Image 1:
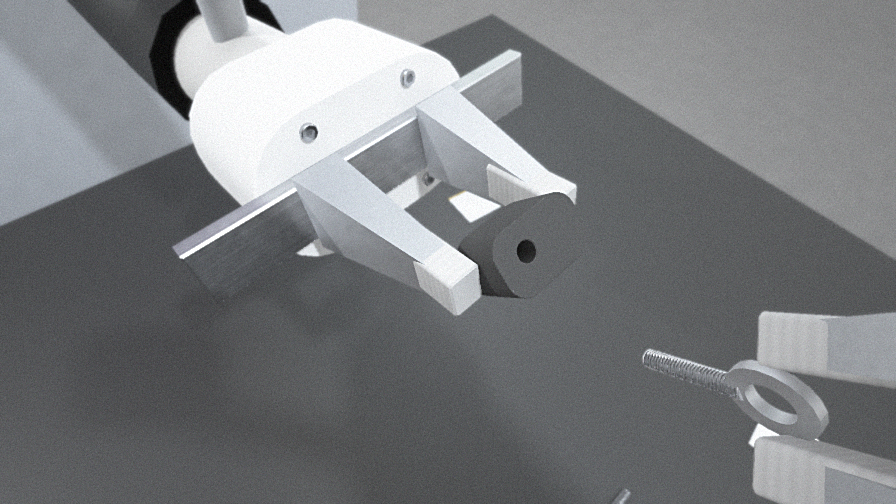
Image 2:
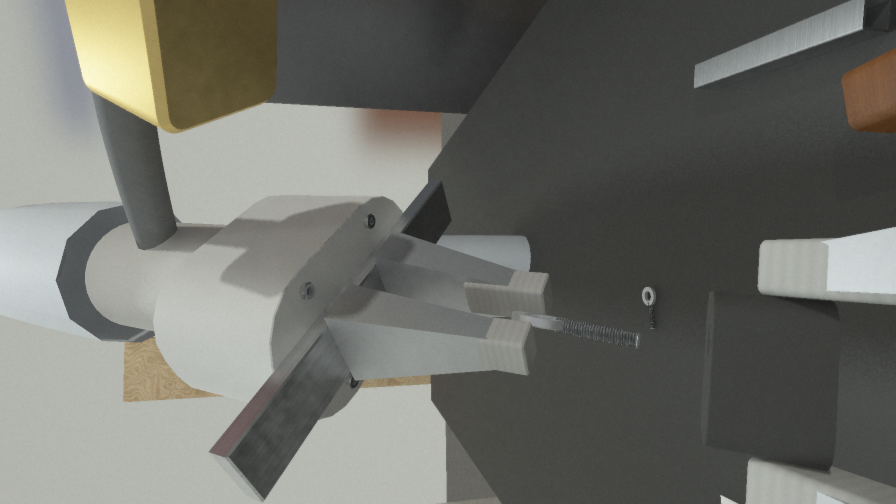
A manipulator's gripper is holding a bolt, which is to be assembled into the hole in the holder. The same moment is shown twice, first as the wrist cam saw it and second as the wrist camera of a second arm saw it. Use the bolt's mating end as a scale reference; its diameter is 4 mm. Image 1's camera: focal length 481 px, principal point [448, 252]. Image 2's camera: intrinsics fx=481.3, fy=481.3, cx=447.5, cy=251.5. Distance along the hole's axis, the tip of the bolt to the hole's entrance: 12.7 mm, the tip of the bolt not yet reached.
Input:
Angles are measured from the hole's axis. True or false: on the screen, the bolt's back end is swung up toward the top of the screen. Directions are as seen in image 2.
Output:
True
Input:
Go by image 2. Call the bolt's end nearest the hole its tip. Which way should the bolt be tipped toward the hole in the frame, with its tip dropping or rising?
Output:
rising
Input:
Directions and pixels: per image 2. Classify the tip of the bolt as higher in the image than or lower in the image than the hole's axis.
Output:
Lower
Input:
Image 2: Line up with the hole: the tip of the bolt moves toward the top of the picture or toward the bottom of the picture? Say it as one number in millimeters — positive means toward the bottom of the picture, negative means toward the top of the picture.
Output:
-2.0
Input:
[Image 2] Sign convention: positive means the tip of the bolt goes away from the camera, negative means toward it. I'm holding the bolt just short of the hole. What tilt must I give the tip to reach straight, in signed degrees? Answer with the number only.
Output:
5
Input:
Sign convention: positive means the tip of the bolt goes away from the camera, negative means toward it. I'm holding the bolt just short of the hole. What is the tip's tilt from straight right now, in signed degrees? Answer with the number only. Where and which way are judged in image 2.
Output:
-5
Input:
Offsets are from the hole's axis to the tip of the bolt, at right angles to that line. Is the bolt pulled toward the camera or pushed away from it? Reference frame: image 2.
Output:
pushed
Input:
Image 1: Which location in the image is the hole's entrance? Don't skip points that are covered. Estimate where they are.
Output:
[527, 251]
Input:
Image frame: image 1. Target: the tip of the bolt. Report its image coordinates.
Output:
[648, 358]
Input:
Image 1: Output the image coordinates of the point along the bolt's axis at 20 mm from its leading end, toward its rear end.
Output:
[743, 389]
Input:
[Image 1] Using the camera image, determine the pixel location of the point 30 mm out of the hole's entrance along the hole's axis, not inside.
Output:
[638, 243]
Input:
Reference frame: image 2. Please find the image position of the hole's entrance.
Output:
[708, 339]
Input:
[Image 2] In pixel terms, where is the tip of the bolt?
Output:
[638, 340]
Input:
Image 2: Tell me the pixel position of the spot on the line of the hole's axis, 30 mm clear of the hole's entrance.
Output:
[535, 318]
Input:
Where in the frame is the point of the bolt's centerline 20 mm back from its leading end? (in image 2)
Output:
[557, 324]
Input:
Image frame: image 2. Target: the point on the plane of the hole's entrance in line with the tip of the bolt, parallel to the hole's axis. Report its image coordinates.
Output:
[698, 348]
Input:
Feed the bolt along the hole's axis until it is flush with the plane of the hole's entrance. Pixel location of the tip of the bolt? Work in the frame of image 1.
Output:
[604, 349]
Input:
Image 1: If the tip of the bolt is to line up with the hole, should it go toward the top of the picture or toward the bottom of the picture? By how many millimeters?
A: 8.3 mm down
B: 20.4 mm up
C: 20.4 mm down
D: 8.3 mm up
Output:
B
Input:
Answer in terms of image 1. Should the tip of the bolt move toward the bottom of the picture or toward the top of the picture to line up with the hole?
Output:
Up
